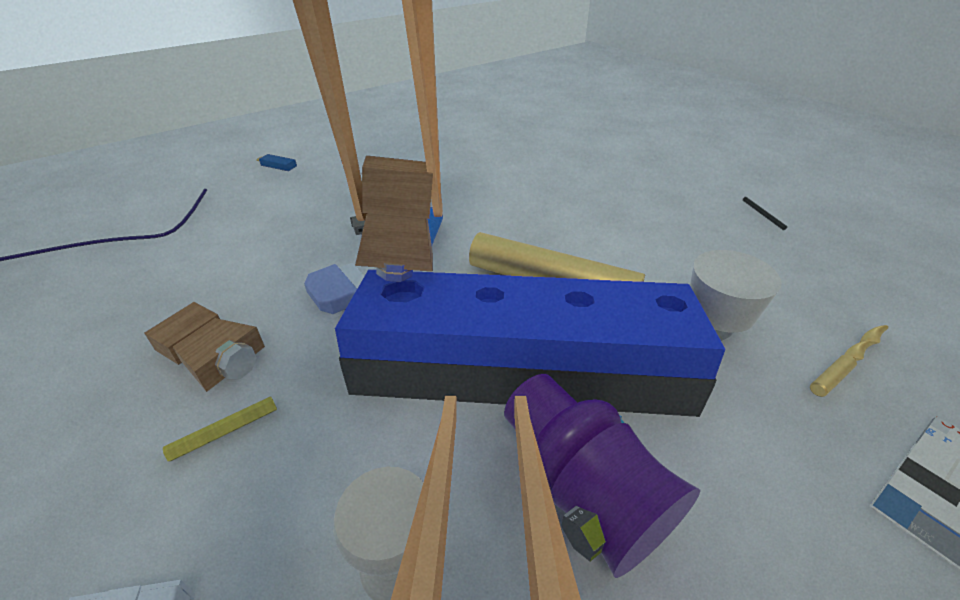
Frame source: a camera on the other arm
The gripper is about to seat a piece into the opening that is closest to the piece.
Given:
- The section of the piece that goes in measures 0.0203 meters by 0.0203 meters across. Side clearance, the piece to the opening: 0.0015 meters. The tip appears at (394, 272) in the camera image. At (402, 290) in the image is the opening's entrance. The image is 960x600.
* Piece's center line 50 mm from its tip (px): (397, 191)
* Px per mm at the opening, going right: 1.7
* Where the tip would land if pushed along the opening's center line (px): (396, 288)
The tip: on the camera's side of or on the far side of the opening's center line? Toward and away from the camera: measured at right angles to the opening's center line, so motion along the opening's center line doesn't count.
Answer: Far side
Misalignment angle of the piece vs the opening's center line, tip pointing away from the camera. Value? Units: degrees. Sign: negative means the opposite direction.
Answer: 5.3
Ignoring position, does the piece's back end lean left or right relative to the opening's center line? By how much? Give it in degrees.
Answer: Right, 6.6°
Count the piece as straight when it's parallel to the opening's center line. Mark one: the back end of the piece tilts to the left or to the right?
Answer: right
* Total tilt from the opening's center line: 8.4°
